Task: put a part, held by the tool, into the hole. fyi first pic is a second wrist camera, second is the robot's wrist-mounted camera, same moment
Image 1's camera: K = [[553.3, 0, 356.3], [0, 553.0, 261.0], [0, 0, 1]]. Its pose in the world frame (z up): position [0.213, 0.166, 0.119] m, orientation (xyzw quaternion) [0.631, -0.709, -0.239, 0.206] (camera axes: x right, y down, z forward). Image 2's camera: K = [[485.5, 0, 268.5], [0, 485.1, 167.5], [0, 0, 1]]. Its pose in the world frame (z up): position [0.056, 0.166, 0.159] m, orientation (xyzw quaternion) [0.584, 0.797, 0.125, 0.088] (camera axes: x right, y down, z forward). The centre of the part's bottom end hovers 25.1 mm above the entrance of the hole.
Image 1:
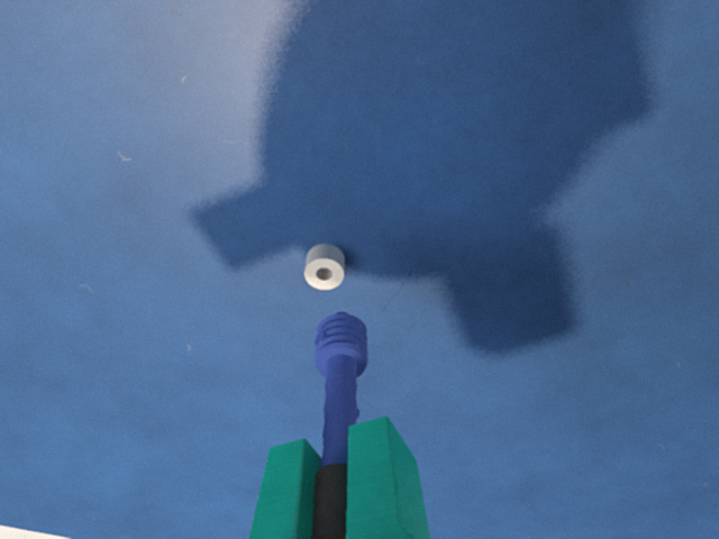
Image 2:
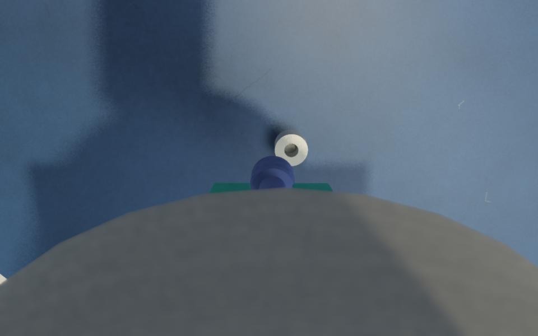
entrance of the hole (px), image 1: (324, 274)
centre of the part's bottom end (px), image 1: (342, 317)
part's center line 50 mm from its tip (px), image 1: (339, 473)
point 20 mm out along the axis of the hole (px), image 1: (320, 315)
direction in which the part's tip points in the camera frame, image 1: [-0.01, -0.60, 0.80]
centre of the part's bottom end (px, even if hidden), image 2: (272, 171)
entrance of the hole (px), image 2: (291, 150)
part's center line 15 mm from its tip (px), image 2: (272, 185)
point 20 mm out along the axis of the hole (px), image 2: (294, 165)
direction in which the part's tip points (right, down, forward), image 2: [0.01, -0.29, 0.96]
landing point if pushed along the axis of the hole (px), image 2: (272, 151)
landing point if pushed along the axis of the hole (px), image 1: (344, 265)
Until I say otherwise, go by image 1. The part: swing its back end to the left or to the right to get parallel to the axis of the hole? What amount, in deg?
left, 1.2°
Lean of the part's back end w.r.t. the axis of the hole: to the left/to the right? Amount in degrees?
right, 1.2°
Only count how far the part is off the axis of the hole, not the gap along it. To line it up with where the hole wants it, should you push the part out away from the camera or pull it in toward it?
Push out
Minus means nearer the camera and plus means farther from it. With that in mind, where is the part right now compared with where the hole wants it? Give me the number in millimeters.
-4 mm
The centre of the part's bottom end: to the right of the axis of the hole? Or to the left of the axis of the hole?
right
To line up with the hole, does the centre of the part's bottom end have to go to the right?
no
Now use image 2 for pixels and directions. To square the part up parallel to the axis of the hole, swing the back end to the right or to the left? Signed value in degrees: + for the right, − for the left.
0.9
